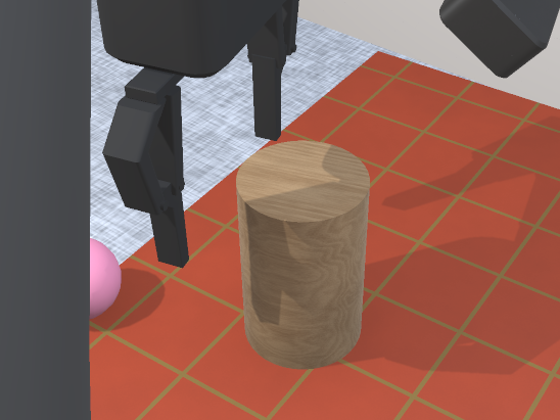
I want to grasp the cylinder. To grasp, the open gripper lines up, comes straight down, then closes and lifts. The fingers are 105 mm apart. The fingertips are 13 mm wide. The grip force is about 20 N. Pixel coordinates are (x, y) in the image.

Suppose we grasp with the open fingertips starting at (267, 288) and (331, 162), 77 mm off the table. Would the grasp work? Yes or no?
Yes
